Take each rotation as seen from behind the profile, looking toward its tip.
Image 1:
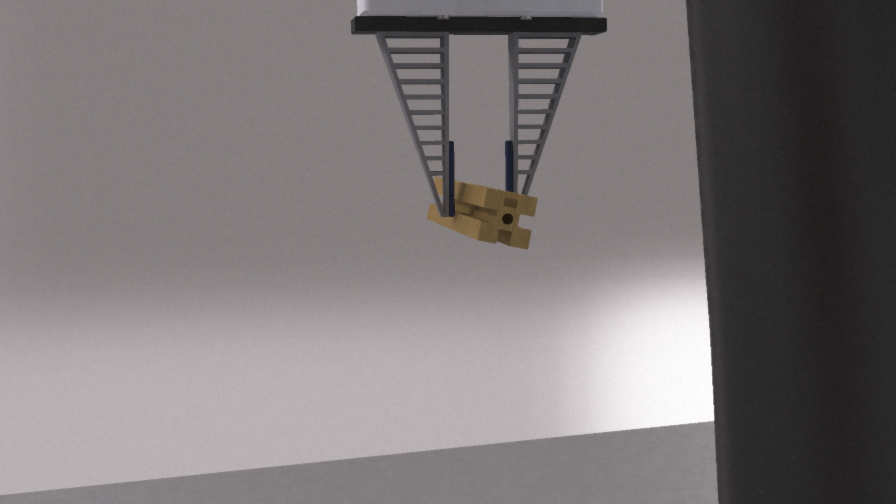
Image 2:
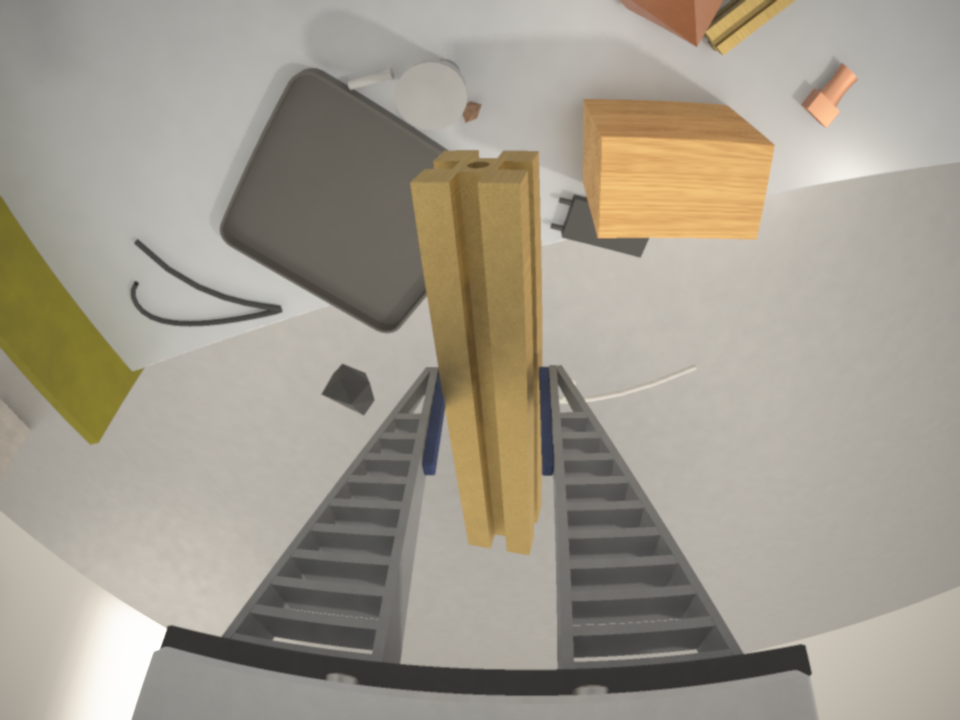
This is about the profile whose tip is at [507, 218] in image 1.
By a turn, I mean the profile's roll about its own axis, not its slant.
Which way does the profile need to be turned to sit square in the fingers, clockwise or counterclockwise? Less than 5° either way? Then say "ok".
Clockwise

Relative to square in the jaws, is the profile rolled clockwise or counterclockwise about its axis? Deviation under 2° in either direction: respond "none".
Counterclockwise
